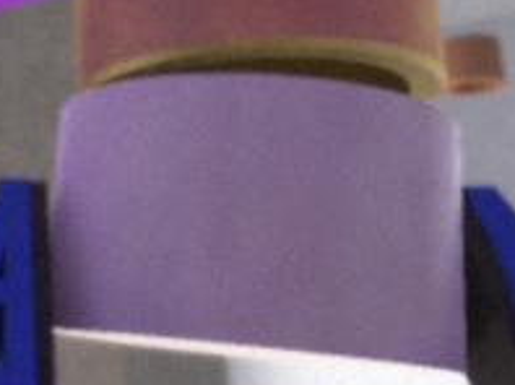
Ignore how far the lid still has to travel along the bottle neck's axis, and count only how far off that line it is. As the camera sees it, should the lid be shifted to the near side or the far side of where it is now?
the near side
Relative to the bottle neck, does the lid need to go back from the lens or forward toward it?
Forward toward the lens, 2 mm.
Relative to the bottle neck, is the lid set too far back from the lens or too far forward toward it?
Too far back from the lens, 2 mm.
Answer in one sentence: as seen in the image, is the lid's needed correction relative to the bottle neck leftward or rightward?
Its needed correction is rightward.
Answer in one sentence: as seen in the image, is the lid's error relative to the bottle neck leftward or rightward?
Its error is leftward.
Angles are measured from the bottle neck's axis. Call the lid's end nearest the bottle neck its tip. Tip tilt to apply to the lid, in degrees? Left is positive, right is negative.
+5.6°
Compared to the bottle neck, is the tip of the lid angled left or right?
Right.
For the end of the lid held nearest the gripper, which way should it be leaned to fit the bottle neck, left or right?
right
